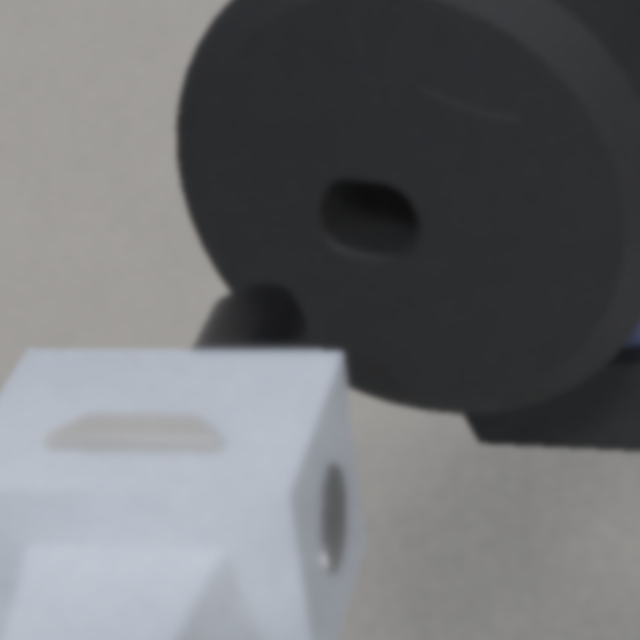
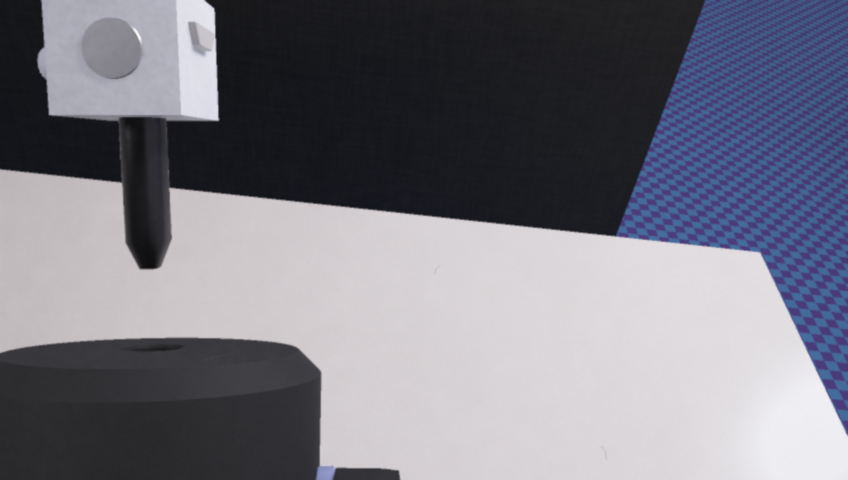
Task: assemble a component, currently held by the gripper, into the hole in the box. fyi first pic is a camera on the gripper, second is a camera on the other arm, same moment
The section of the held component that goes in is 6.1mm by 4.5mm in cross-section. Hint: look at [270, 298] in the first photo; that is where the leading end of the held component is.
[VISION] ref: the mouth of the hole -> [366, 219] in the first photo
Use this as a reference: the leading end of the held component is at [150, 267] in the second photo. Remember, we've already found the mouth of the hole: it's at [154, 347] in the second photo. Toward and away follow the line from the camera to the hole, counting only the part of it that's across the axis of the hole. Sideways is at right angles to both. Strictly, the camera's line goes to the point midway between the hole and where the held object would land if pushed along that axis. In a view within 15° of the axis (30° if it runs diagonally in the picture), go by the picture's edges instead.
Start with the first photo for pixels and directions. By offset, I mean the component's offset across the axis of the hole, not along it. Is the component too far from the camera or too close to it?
Too far from the camera, by 4 mm.
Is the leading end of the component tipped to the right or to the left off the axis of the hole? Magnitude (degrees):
8 degrees left
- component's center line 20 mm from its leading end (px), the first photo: [190, 474]
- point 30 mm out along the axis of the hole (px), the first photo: [178, 454]
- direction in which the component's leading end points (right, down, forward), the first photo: [0.05, -0.53, 0.85]
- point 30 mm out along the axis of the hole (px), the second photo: [161, 82]
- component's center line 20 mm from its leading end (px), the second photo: [141, 94]
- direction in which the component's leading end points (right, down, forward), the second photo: [0.00, 0.99, 0.13]
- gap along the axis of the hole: 9 mm
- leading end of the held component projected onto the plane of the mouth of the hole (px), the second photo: [148, 344]
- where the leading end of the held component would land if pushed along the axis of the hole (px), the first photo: [320, 238]
